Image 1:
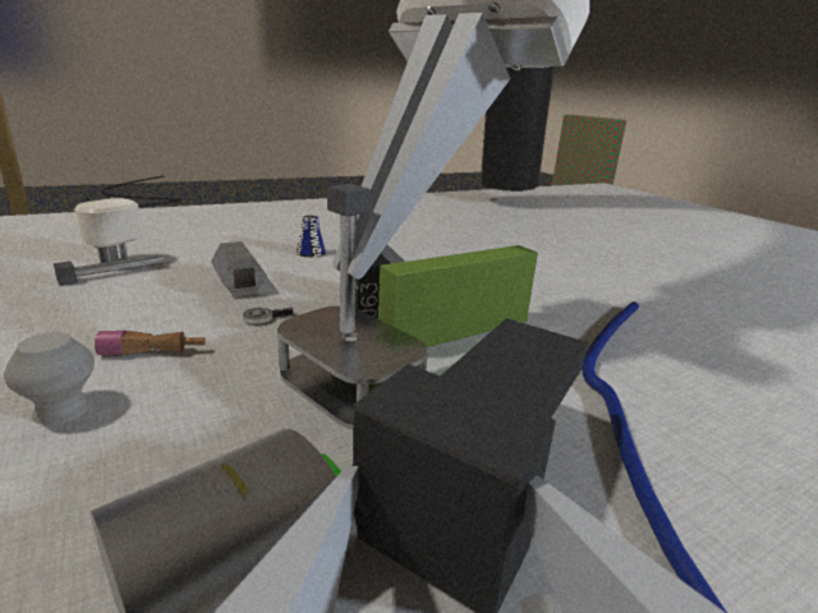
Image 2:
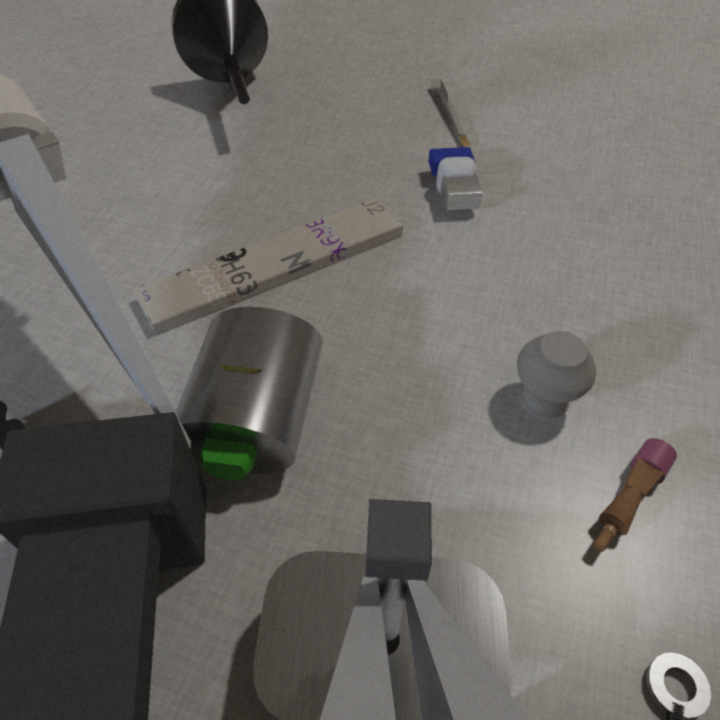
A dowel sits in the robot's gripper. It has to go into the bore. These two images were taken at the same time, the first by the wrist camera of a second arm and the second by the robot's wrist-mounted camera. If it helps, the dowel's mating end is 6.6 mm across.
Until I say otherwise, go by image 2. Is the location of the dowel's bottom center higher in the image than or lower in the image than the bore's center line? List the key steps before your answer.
Bottom at (386,627), bore at (384,638)
Gap along the axis ≈ 3.9 mm
Pushed straight in, it lands at (386,631)
Its miss has a component of 6.9 px up in the image
Scale that way ≈ 3.91 px/mm
Offset = 6.9 / 3.91 = 1.8 mm
So: higher

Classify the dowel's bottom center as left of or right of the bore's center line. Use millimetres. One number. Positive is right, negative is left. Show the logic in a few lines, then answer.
Bottom at (386,627), bore at (384,638)
Gap along the axis ≈ 3.9 mm
Pushed straight in, it lands at (386,631)
Its miss has a component of 2.2 px right
Scale that way ≈ 3.69 px/mm
Offset = 2.2 / 3.69 = 0.6 mm
So: +0.6

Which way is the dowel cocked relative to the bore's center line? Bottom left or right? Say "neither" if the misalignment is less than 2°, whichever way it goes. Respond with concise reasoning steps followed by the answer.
Bottom at (386,627)
50 mm back along its center line: (396,556)
If it were straight, that would be at (395,556)
The difference has a component of 0.8 px right
At about 4.91 px/mm, that's 0.8 / 4.91 = 0.2 mm
Its top leans asin(0.2 / 50) = 0° that way
So: neither
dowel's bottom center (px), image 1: (347,329)
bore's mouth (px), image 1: (351,336)
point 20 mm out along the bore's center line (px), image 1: (351,295)
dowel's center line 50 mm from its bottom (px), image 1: (348,220)
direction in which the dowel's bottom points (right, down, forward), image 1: [-0.06, 0.92, 0.38]
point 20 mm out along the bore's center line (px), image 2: (387,616)
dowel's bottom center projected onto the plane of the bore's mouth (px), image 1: (347,337)
